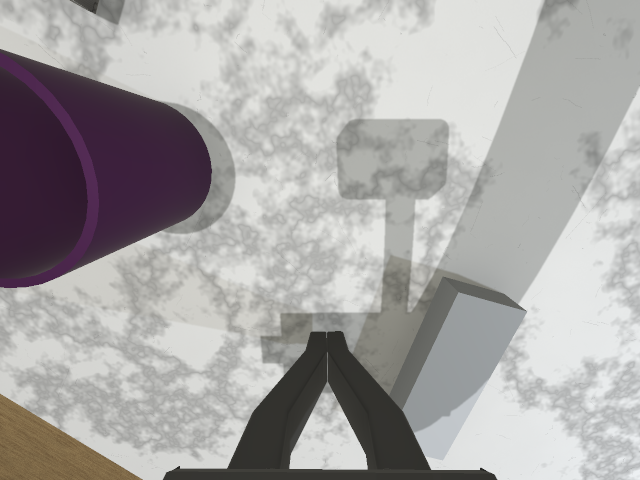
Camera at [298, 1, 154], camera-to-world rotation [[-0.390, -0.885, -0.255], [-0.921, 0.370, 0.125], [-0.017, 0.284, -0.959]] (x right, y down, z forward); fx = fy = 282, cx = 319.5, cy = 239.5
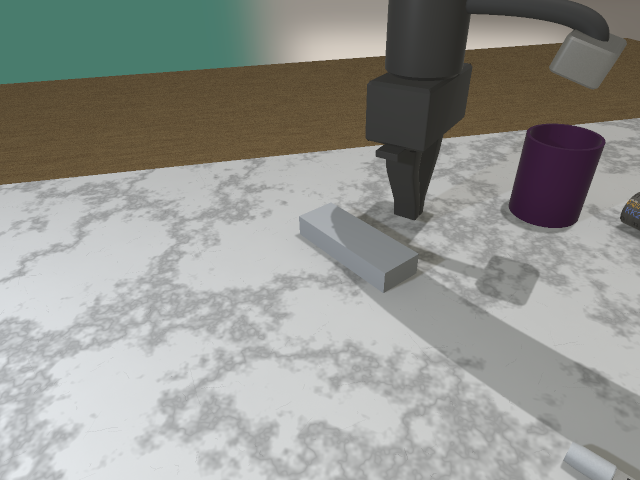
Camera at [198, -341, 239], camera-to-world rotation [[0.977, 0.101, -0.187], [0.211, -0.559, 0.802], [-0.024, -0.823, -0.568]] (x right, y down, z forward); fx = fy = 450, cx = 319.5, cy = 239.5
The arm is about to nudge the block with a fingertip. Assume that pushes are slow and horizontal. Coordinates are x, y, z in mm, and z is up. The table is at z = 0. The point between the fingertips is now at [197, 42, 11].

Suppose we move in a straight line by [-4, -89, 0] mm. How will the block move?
It slides, and turns clockwise by about 25° (seen from above).
